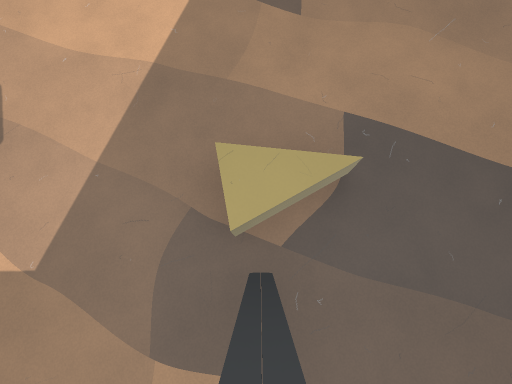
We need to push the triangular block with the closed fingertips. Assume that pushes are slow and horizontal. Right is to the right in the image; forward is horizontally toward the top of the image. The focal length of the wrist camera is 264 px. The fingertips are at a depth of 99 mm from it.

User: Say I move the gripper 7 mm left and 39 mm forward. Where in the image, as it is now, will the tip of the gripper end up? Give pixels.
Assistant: (243, 180)

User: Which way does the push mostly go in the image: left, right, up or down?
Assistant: up

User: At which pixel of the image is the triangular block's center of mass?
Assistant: (269, 182)

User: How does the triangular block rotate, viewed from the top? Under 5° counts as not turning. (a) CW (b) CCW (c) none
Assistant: a

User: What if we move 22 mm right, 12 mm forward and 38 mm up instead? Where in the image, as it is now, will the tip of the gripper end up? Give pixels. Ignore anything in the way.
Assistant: (350, 237)
